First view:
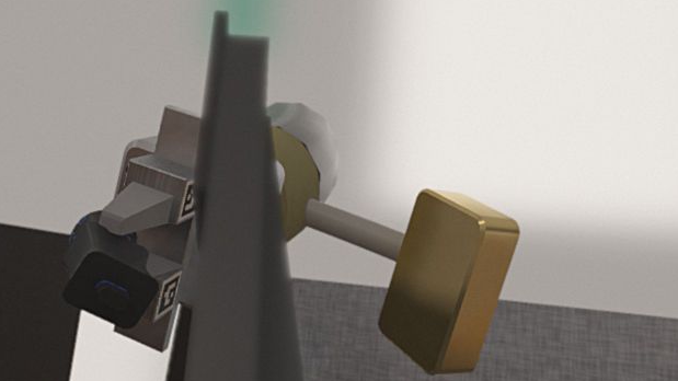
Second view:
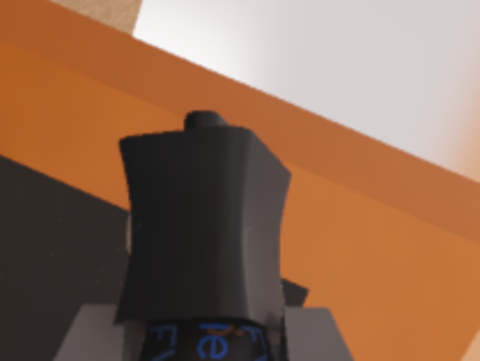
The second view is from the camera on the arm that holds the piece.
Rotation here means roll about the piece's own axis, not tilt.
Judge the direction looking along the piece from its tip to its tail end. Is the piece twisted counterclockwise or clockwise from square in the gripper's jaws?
Clockwise

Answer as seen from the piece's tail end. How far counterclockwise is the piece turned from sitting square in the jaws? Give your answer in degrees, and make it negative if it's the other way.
20

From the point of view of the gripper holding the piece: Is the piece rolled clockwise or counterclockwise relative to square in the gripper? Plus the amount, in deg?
Counterclockwise, 20°

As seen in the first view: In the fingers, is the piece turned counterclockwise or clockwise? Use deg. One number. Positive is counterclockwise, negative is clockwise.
-20

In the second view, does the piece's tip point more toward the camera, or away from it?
Away
